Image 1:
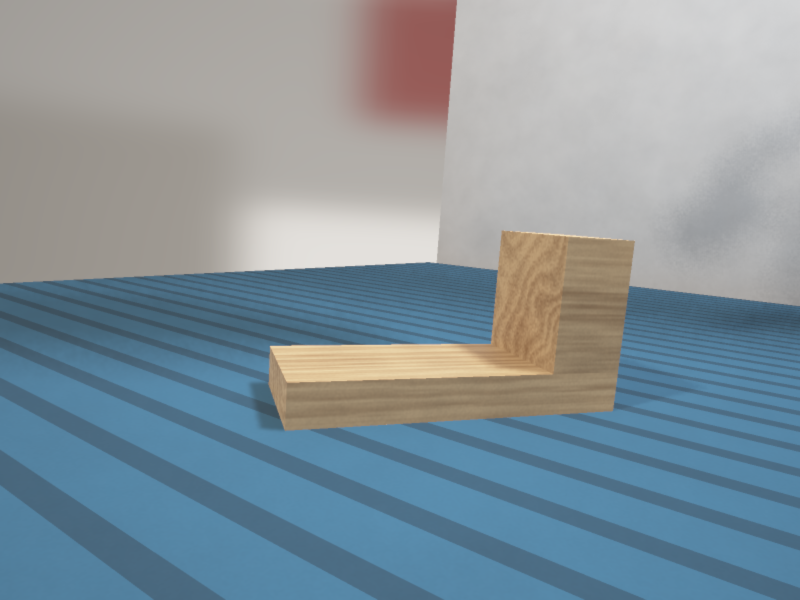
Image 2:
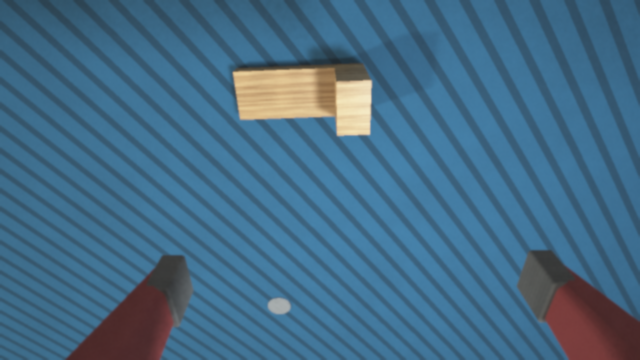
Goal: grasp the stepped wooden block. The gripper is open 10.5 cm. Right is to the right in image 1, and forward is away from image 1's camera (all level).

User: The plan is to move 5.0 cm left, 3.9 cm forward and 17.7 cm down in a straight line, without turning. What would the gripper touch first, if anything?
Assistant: Nothing
